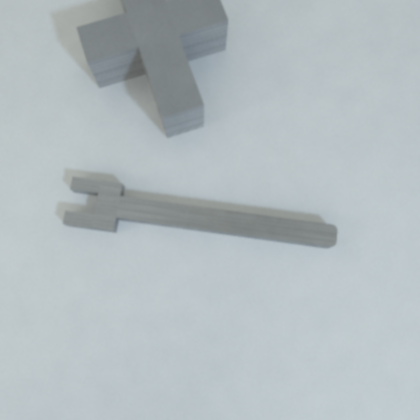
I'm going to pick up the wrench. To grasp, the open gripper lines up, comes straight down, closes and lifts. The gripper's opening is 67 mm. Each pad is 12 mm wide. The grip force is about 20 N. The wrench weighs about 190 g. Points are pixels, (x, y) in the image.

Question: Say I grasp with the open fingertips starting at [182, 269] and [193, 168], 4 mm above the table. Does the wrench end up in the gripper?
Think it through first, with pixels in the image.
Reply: Way in: clear.
The fingers overlap it by 4 mm from their tips.
Width at the pads: 14 mm
Once gripped, the pads press on it head-on.
Weight: about 190 g
Center of mass: [188, 217], 1 mm horizontally from the middle of where it's gripped
The pads can hold that.
Answer: Yes.
